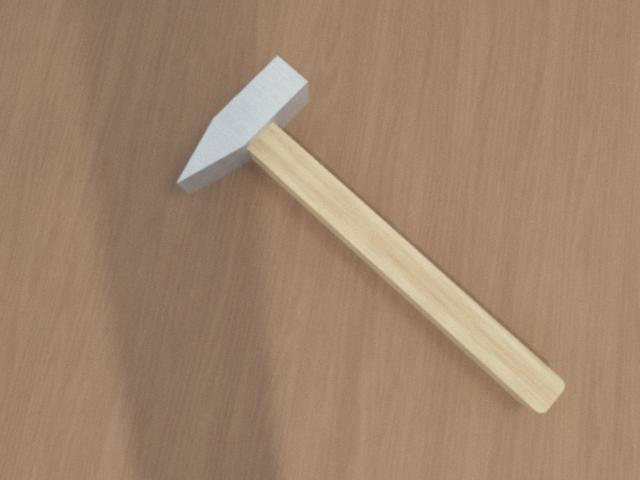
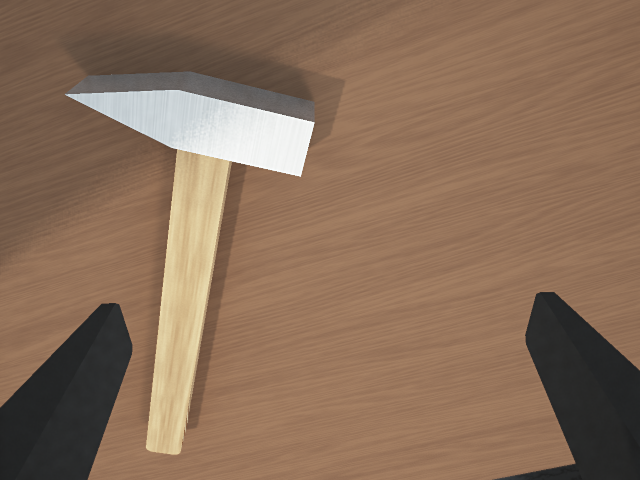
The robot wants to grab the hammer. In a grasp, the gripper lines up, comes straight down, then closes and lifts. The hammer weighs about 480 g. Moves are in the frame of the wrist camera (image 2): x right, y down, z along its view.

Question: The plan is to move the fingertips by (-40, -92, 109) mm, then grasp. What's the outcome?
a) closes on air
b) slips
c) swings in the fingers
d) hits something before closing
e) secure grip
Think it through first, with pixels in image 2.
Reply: Open fingertips: (128, 77) and (337, 71)
Their height above the table: 2 mm
Way in: a finger hits the hammer at (109, 92).
Answer: d

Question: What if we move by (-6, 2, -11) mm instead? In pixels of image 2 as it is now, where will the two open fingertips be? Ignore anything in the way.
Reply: (77, 342) and (523, 331)

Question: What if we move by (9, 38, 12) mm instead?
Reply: (178, 467) and (546, 459)
